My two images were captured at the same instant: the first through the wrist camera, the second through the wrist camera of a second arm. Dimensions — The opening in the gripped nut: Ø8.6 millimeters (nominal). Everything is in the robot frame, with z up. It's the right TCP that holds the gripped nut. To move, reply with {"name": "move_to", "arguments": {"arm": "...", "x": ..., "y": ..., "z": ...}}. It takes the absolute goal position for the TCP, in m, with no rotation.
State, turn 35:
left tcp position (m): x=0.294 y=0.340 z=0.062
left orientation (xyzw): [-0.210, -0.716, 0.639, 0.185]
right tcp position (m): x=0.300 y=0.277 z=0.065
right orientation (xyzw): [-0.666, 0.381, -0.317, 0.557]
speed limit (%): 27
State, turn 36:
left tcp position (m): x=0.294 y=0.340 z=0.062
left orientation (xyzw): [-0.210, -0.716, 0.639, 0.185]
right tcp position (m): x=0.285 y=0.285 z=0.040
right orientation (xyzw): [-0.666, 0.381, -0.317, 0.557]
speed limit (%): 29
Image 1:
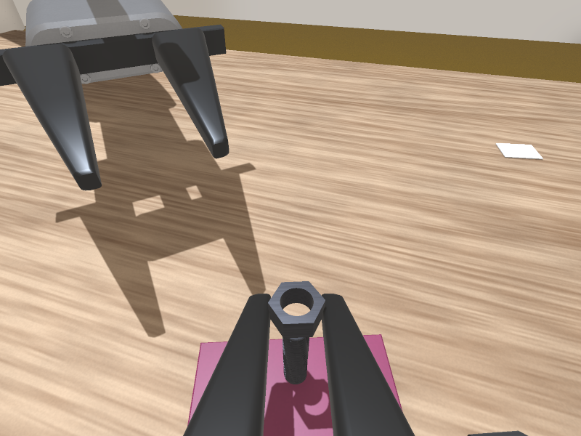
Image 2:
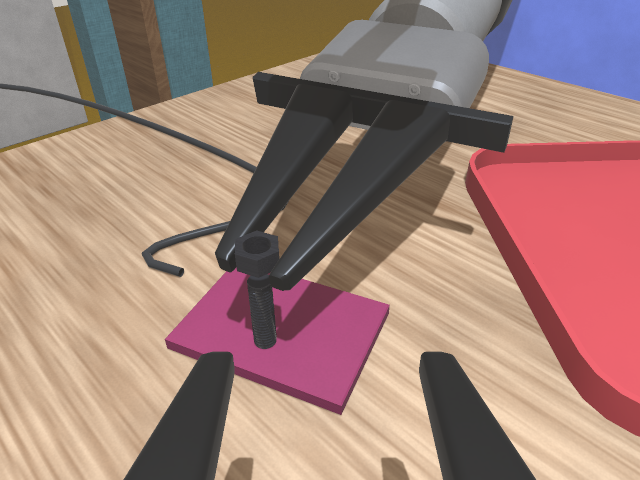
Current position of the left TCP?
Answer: x=0.294 y=0.340 z=0.062

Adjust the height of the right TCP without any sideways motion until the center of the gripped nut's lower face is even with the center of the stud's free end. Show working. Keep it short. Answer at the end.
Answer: Now at x=0.285 y=0.285 z=0.040
Move by x=0.000 y=0.000 z=-0.007
x: 0.285 + 0.000 = 0.285
y: 0.285 + 0.000 = 0.285
z: 0.040 - 0.007 = 0.033
Answer: {"name": "move_to", "arguments": {"arm": "right", "x": 0.285, "y": 0.285, "z": 0.033}}

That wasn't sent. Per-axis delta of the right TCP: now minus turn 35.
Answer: x=-0.015 y=0.008 z=-0.025

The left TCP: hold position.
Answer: {"name": "move_to", "arguments": {"arm": "left", "x": 0.294, "y": 0.340, "z": 0.062}}
